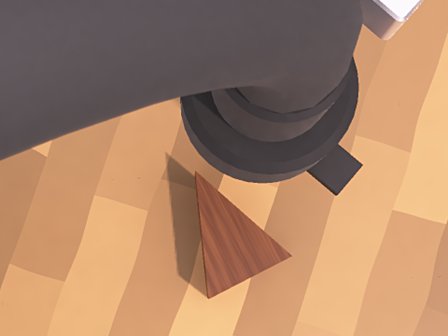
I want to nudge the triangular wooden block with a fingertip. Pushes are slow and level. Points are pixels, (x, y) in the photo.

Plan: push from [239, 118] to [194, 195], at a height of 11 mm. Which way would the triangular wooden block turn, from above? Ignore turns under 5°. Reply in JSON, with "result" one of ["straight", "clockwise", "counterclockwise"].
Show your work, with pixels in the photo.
In the photo, it goes mostly down.
The center of mass is at [230, 242].
The push's line passes left of the center of mass.
Pushing down, left of the center of mass, turns it counterclockwise.
Answer: {"result": "counterclockwise"}
